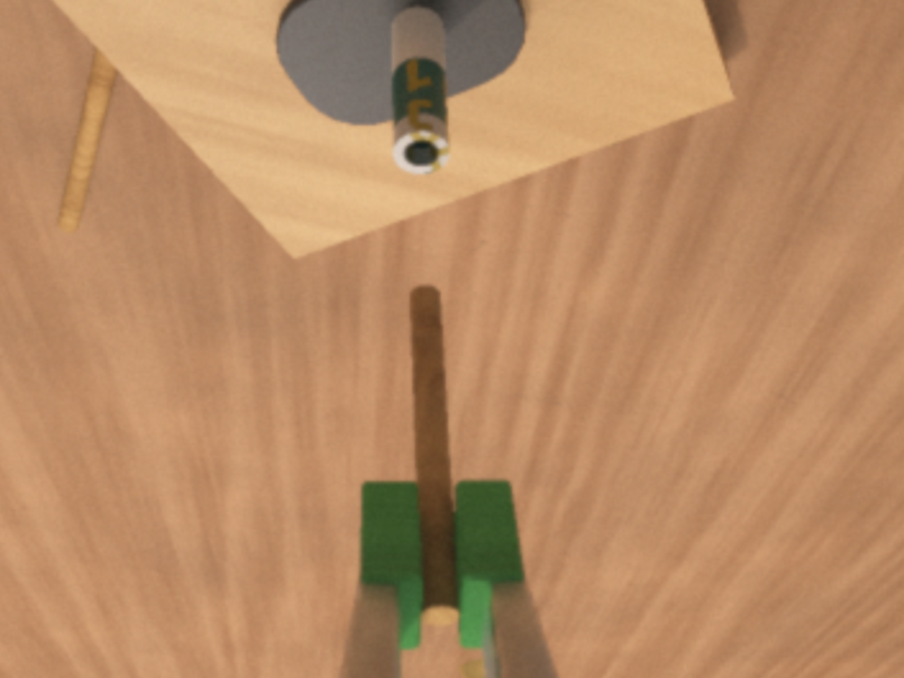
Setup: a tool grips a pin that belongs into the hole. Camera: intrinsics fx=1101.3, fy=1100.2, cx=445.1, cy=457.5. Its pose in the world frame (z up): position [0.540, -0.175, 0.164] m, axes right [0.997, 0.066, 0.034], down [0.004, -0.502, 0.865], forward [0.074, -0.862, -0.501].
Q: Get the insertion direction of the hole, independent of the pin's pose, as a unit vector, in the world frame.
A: [0.00, 0.00, -1.00]

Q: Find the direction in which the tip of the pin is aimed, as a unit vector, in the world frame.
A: [0.00, -0.12, -0.99]

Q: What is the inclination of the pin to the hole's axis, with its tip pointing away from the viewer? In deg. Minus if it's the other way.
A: 7

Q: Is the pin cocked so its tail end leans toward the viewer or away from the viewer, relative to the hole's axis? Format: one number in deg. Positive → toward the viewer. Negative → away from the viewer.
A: 7

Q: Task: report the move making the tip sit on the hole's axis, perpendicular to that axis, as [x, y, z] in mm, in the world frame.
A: [0.0, 1.8, 0.0]

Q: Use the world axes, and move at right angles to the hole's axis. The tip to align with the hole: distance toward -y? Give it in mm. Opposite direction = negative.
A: -1.8

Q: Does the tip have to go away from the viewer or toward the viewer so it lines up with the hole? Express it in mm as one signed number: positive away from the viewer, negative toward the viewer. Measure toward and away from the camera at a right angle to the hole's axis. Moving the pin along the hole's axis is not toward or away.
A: -1.8

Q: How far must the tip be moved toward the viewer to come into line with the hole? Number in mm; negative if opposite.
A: 1.8
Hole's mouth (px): (421, 153)
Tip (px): (425, 296)
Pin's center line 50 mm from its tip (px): (439, 609)
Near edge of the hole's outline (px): (421, 139)
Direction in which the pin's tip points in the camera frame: [-0.04, -0.80, 0.60]
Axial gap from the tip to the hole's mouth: 25.8 mm
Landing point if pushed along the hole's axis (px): (420, 162)
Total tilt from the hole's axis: 7°
